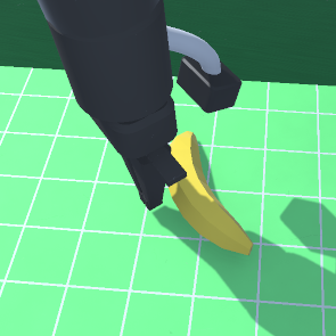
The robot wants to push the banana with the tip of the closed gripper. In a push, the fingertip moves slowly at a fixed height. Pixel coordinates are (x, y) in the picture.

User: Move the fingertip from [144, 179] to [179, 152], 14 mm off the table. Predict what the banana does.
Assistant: It slides, and turns clockwise by about 20° (seen from above).

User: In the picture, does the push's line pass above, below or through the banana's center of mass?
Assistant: Above it
